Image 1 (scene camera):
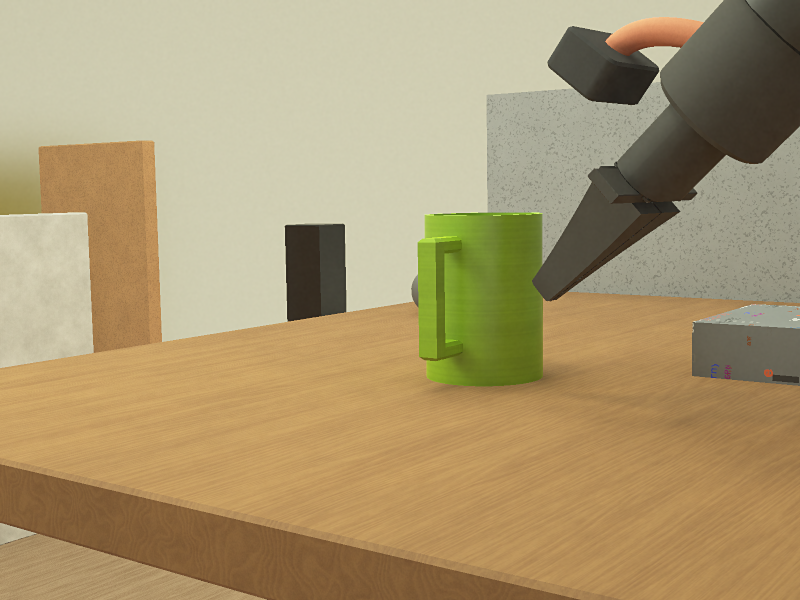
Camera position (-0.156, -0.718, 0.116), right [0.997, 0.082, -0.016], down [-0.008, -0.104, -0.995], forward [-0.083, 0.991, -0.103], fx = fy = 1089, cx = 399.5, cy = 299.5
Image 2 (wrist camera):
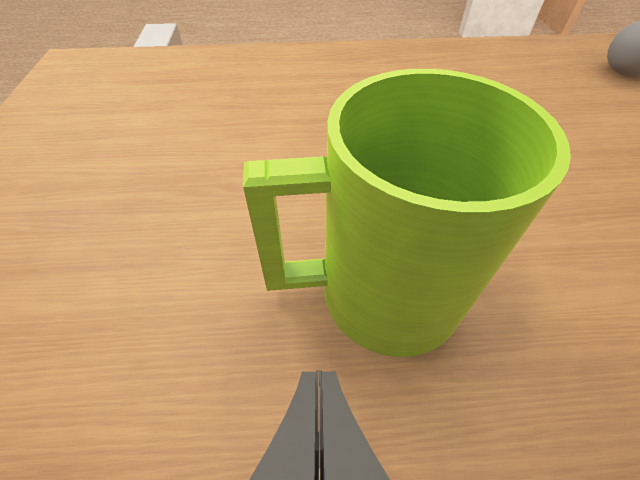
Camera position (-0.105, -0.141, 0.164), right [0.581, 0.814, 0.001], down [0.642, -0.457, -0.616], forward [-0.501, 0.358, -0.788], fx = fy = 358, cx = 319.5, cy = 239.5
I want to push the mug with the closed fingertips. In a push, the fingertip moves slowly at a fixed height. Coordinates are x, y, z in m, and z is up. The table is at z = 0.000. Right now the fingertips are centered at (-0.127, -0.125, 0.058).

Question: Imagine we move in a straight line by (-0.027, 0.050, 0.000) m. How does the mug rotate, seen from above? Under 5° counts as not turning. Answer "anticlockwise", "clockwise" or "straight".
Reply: straight
